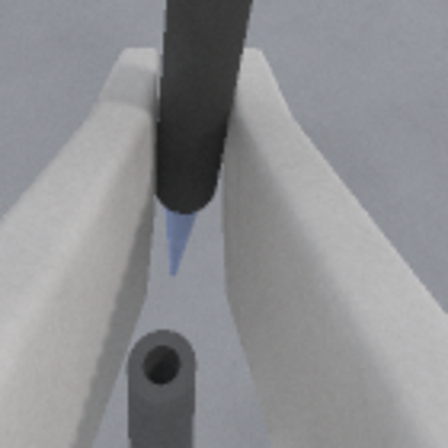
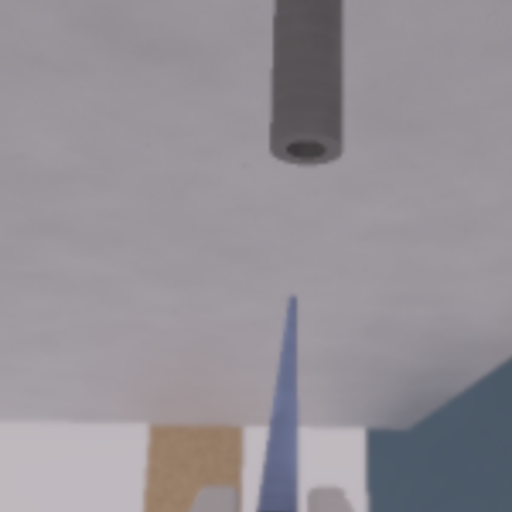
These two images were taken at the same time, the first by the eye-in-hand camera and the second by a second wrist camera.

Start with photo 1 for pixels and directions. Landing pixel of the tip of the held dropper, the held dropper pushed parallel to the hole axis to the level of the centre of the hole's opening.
[172, 359]
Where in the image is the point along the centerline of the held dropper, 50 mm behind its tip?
[192, 126]
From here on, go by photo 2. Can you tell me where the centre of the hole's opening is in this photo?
[306, 149]
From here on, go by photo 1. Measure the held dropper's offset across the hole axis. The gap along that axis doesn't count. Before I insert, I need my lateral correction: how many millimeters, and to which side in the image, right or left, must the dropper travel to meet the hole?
2 mm, left
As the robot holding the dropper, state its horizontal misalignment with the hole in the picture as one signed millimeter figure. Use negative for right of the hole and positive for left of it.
-2 mm
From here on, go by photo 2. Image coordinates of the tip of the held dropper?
[292, 297]
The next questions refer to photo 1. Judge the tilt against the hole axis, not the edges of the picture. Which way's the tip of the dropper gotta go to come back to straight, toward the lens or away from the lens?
Toward
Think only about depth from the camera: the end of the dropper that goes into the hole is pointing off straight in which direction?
Away from the camera
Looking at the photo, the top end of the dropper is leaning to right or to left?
right
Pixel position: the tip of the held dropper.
[173, 272]
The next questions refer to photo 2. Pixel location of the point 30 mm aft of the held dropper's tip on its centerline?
[279, 493]
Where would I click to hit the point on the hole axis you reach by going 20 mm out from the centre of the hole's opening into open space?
[304, 269]
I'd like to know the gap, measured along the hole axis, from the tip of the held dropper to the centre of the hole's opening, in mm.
24 mm
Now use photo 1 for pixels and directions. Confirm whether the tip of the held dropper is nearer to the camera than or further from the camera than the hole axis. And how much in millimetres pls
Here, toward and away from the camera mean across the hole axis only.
Further, 1 mm
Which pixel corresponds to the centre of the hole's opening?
[161, 364]
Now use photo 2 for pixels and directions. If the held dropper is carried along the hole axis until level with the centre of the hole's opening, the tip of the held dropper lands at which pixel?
[295, 151]
